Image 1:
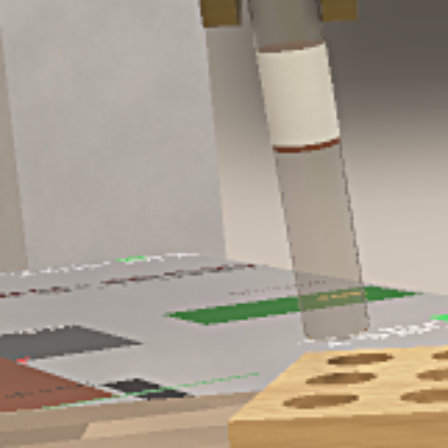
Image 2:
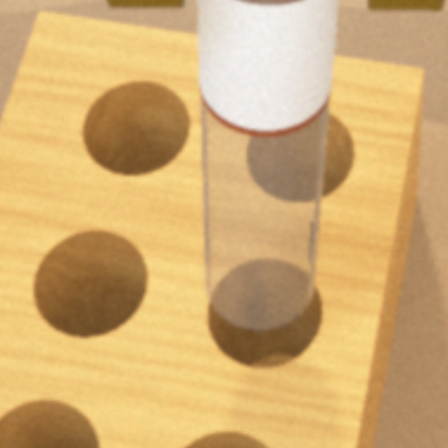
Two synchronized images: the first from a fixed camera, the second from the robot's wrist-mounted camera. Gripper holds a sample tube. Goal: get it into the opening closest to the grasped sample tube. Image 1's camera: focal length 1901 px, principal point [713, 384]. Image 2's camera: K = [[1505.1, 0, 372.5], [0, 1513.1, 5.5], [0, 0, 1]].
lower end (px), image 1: [337, 333]
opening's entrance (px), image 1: [341, 378]
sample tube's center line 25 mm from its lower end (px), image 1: [318, 217]
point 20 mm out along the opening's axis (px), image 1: [333, 284]
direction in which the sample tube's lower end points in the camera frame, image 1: [0.09, 0.94, 0.33]
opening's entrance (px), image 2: [264, 312]
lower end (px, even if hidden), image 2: [260, 284]
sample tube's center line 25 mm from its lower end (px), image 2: [263, 167]
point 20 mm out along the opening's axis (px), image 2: [254, 247]
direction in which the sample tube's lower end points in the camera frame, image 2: [-0.07, 0.65, 0.75]
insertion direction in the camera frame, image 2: [0.00, 0.55, 0.84]
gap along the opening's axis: 9.7 mm
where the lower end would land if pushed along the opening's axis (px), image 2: [264, 314]
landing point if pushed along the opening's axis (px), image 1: [341, 378]
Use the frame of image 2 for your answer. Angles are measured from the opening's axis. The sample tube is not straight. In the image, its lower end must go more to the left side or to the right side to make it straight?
right
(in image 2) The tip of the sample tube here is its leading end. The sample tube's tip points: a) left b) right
a
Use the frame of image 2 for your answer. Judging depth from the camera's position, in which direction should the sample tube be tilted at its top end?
Toward the camera's position
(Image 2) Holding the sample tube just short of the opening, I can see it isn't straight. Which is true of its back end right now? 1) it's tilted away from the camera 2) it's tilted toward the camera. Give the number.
1
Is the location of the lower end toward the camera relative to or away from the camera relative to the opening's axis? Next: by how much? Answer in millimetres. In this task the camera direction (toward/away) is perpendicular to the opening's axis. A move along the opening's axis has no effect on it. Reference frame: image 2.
0.3 mm toward
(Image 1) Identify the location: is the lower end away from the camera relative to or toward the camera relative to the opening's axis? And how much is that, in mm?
0.3 mm away
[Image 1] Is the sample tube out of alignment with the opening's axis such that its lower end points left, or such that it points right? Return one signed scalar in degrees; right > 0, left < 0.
4
